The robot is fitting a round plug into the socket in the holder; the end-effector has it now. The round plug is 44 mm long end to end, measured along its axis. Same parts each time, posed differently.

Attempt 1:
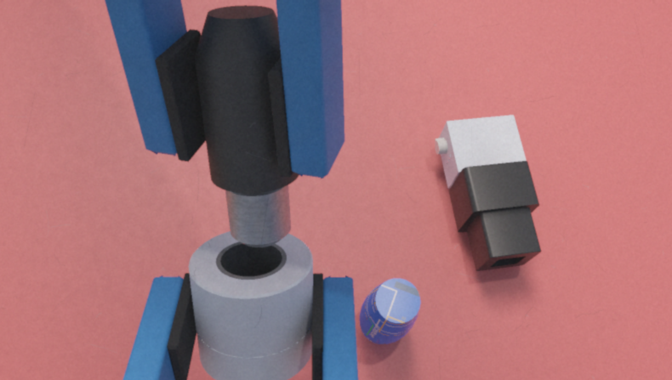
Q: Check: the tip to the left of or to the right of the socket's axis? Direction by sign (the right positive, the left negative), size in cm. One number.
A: 0.22
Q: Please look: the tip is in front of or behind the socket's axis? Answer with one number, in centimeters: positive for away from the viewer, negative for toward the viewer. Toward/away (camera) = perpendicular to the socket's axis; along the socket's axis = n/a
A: -0.05
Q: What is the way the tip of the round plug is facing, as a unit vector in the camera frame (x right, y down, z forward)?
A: [0.00, 0.87, 0.49]

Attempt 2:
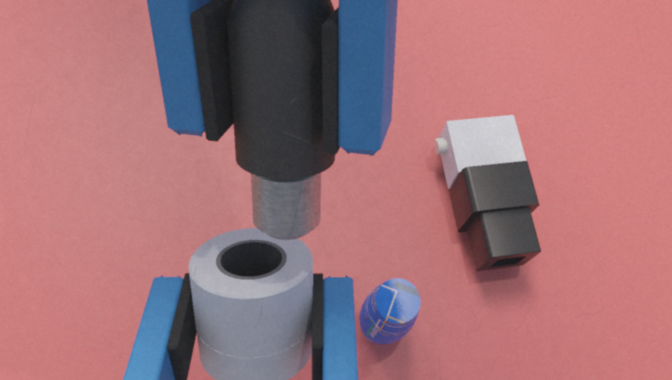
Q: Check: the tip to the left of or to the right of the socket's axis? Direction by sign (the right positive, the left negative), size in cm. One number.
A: 0.69
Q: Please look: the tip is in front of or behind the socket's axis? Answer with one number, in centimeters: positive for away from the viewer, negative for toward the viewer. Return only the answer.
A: -1.06
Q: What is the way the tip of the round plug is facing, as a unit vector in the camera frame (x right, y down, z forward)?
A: [-0.04, 0.87, 0.49]
